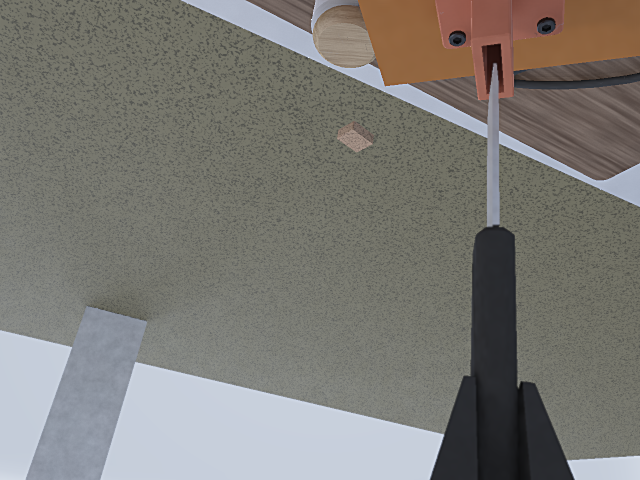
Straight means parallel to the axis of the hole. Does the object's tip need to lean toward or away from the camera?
It needs to lean away from the camera.

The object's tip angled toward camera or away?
toward

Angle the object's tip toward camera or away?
away

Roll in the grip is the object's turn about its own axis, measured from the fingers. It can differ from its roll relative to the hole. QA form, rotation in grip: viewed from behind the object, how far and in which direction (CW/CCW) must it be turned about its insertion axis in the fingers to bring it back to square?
3° CW

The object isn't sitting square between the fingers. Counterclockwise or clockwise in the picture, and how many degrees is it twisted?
Counterclockwise, 3°

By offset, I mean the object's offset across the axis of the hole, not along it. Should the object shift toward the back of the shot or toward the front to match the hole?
Toward the back

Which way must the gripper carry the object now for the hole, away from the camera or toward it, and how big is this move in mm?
Away from the camera, 3.0 mm.

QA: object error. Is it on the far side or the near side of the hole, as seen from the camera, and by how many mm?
Near side, 3.0 mm

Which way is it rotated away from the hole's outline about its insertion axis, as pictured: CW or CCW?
CW
